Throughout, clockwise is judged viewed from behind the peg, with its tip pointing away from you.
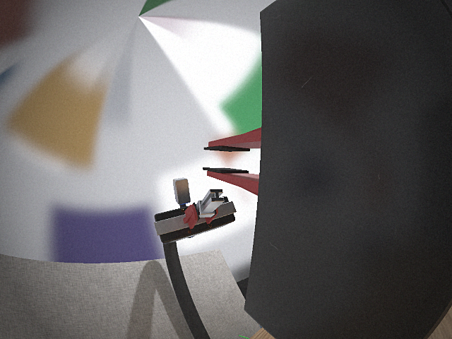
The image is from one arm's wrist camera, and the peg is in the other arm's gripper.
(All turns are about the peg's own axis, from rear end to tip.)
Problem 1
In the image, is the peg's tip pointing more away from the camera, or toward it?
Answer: toward

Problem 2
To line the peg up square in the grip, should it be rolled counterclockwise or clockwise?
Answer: clockwise
